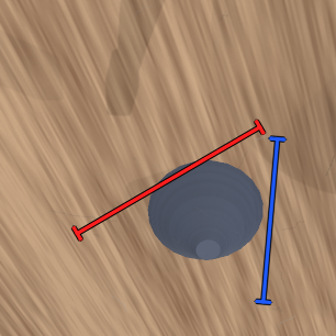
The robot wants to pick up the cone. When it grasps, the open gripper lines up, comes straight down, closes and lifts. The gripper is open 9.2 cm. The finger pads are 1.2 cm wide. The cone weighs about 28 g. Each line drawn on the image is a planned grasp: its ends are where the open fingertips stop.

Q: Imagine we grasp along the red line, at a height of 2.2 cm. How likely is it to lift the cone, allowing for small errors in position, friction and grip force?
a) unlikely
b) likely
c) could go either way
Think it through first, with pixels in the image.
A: Open fingertips: (77, 233) and (259, 127)
Way in: clear.
Between the pads: nothing. They close 1.6 cm to the side of it.
Answer: a
